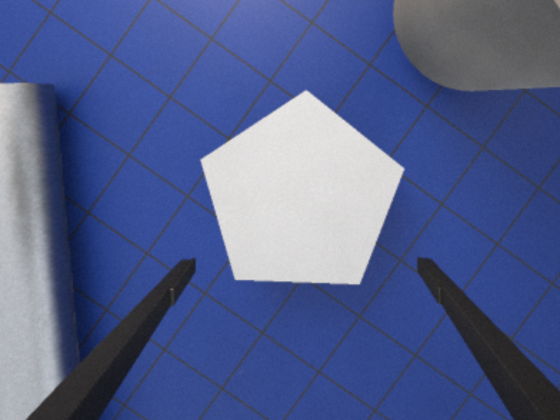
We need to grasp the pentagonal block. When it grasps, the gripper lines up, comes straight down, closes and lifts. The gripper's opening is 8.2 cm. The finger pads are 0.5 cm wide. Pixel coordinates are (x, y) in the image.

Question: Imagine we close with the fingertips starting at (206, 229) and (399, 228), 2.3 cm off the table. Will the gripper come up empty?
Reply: No.
